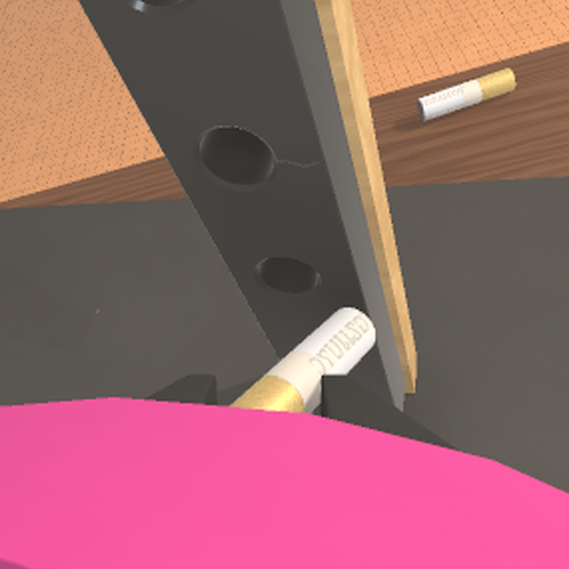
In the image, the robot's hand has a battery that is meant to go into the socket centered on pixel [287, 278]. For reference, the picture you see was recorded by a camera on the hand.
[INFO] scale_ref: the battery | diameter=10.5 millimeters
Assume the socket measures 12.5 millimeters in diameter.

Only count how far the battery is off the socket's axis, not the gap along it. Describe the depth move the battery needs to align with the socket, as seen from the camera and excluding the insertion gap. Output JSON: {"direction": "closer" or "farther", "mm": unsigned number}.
{"direction": "closer", "mm": 8}
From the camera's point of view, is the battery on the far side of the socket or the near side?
The far side
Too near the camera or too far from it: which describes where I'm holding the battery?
Too far from it.
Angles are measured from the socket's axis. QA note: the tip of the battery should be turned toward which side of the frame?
Left
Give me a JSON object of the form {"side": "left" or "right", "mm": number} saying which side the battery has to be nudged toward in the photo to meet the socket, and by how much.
{"side": "left", "mm": 16}
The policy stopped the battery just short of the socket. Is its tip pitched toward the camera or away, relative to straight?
Its tip is pitched away from the camera.
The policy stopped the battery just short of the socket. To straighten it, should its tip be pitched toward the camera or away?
Its tip should be pitched toward the camera.
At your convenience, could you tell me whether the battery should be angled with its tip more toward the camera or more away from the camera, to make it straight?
Toward
